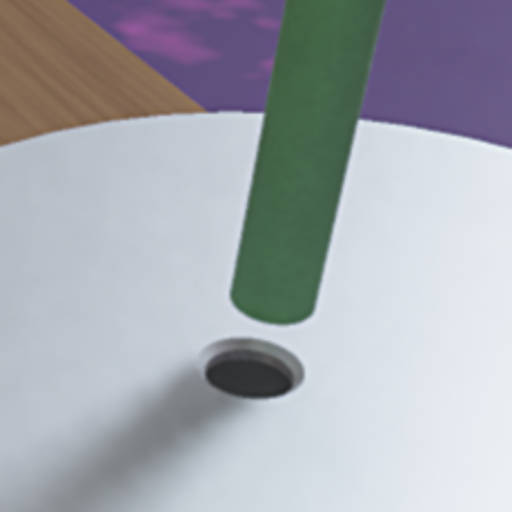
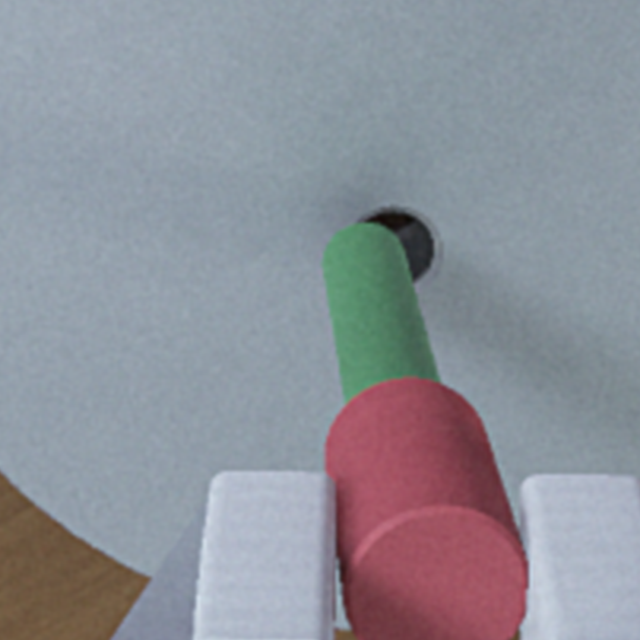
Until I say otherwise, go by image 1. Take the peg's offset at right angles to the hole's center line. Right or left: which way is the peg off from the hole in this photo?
It's off to the right.

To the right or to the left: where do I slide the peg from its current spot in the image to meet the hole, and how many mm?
To the left, 1.2 mm

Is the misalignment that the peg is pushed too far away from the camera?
Yes

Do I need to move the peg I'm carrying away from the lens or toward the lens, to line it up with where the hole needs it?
I need to move it toward the lens.

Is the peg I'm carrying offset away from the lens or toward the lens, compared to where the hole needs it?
It's offset away from the lens.

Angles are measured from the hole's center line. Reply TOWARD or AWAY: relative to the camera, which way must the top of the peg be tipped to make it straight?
AWAY

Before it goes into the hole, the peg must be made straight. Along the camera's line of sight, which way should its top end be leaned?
Away from the camera

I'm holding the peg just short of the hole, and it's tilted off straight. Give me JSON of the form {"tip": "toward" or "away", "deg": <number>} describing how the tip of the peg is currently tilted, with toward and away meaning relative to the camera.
{"tip": "away", "deg": 2}

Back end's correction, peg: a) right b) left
b

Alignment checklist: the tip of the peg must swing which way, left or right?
right
